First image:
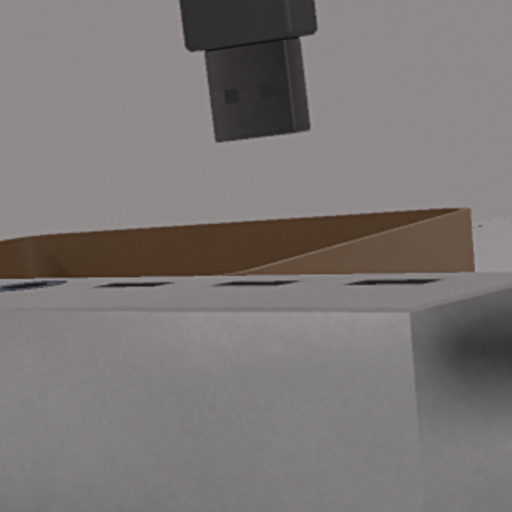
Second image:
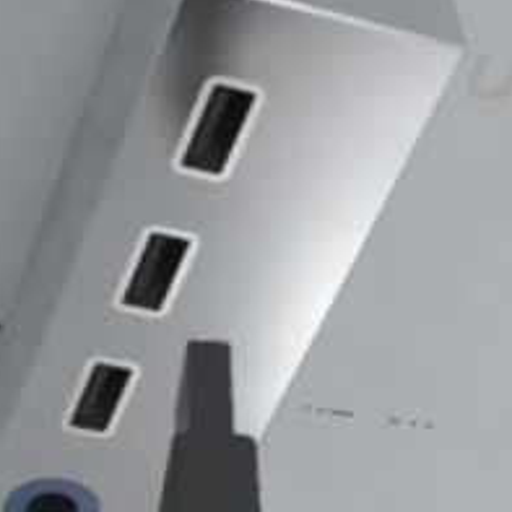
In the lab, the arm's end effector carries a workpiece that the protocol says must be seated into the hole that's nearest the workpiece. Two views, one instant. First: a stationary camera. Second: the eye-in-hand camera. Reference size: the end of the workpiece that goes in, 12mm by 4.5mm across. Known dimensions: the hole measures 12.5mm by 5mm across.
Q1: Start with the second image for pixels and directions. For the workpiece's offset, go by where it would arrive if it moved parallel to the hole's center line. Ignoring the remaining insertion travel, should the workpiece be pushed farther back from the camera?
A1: Yes.
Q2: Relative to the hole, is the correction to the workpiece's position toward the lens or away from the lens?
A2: Away from the lens
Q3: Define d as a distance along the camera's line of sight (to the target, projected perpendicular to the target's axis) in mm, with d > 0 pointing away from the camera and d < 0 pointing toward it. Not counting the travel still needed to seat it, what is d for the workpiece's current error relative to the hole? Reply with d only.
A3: -5.2
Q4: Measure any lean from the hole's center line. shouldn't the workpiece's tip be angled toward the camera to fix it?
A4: no
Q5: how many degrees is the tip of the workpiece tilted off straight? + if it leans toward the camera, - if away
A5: +2°
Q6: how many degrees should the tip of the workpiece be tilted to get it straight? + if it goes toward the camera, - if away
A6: -2°
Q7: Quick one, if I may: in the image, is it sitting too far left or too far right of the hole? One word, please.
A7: right
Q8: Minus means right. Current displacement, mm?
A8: -5.2 mm
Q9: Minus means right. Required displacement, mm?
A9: 5.2 mm
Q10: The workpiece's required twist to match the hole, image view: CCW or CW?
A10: CW
